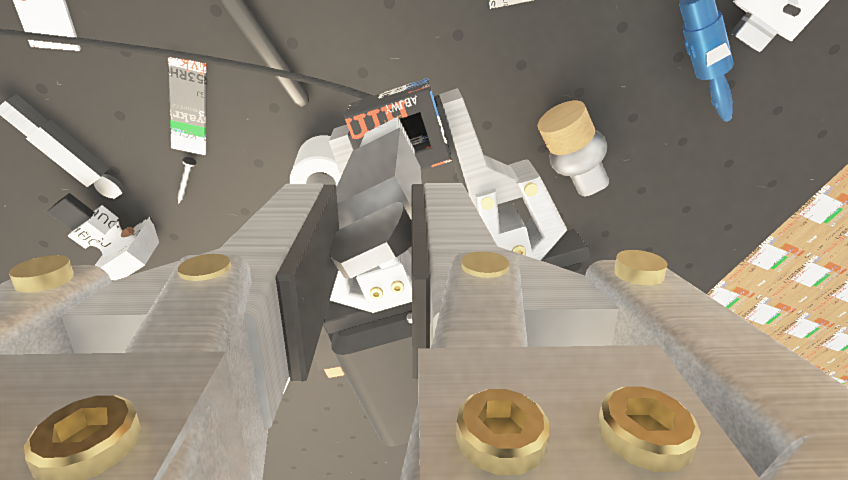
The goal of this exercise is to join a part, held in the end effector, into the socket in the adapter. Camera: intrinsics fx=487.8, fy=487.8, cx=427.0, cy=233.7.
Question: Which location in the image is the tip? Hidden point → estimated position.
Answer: (390, 140)
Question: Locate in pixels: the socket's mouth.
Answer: (408, 135)
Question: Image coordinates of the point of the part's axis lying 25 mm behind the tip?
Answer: (385, 165)
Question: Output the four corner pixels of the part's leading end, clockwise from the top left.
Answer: (366, 133), (397, 117), (413, 148), (382, 163)
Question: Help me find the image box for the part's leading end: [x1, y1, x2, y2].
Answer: [366, 117, 413, 163]
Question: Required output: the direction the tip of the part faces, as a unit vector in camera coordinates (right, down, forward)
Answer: [-0.03, -0.40, 0.91]
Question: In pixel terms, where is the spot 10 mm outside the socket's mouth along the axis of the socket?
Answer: (408, 143)
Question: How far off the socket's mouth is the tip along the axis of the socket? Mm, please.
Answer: Can't tell exactly from nearly end-on: probably 3 to 19 mm. A side view would settle it.
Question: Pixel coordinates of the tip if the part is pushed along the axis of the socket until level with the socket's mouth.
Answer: (391, 131)
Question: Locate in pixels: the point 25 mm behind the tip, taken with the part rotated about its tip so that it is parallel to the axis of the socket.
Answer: (385, 166)
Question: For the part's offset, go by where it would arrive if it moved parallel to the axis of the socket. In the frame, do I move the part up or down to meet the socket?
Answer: down
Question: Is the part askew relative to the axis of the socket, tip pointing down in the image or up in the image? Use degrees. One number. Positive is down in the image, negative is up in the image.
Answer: 1
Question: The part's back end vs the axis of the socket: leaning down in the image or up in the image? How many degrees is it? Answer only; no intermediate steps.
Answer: 1 degree up
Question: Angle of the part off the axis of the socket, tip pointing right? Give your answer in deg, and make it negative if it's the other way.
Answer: 0
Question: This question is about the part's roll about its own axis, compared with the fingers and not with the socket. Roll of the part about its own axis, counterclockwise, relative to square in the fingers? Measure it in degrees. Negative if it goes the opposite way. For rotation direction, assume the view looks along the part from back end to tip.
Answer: 26
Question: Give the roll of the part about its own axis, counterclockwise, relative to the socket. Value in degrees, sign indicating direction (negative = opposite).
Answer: 9
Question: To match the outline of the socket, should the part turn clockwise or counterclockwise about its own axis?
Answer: clockwise
